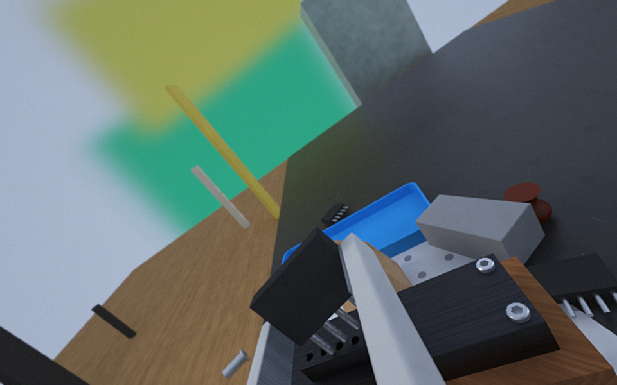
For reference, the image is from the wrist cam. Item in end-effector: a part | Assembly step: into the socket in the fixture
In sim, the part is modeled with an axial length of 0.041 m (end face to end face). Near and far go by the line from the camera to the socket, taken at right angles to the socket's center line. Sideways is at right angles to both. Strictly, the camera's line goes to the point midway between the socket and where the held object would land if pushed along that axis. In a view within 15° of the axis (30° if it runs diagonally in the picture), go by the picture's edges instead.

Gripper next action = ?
Tilt the part's back end 8° right and 14° toward the camera, pivoting on its leading end. Turn it 14° clockwise, as seen from its back end. Shift the part 11.1 mm left and 6.2 mm away from the camera. Then slide it straight in.

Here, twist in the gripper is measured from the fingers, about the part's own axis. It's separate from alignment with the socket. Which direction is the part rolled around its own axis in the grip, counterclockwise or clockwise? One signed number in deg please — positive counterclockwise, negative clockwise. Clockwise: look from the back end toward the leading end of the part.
0

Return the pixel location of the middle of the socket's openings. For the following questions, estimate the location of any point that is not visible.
(338, 345)

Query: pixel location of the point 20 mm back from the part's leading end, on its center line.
(321, 297)

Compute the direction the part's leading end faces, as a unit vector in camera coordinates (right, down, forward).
[0.75, 0.65, 0.11]

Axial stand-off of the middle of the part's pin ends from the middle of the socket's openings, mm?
5.1 mm

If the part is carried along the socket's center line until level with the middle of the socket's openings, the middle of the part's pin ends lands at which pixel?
(363, 333)

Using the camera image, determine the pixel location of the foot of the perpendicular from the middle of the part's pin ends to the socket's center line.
(332, 338)
